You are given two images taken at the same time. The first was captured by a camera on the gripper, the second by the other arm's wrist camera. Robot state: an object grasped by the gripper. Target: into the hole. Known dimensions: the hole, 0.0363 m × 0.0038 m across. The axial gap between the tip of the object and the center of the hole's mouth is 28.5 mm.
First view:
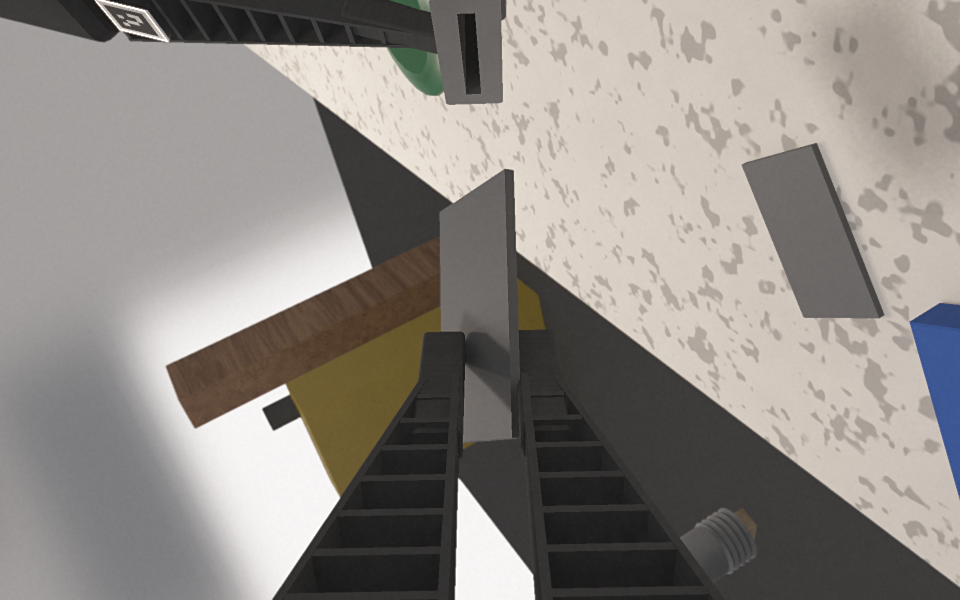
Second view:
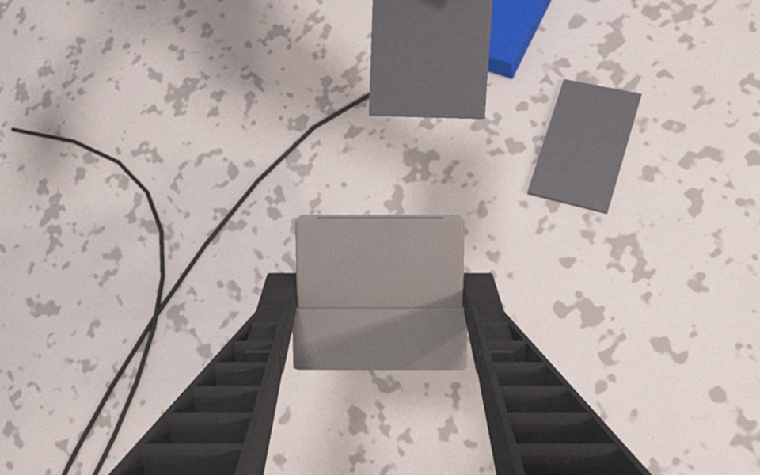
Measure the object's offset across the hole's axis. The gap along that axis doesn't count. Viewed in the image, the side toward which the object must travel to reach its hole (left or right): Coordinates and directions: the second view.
Left
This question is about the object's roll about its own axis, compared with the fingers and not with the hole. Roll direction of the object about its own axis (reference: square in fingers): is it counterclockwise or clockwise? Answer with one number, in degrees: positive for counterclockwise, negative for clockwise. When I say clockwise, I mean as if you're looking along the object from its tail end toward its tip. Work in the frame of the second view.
-27.7
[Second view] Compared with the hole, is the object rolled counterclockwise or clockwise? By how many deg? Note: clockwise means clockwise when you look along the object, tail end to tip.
clockwise, 29.0°
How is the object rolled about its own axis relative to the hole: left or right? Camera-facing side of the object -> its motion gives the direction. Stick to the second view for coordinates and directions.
left
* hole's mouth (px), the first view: (470, 57)
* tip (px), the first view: (474, 192)
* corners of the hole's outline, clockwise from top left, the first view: (457, 13), (475, 13), (481, 93), (466, 94)
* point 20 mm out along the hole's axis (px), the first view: (471, 137)
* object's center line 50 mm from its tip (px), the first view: (478, 402)
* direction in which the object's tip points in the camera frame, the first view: [-0.02, -0.98, 0.19]
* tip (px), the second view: (424, 117)
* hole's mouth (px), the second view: (379, 217)
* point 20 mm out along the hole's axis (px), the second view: (379, 147)
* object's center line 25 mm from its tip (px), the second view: (428, 24)
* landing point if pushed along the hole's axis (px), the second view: (423, 217)
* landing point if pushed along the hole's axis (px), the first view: (472, 83)
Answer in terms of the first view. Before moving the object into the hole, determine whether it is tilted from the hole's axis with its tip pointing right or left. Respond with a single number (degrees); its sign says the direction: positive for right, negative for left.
-0.2
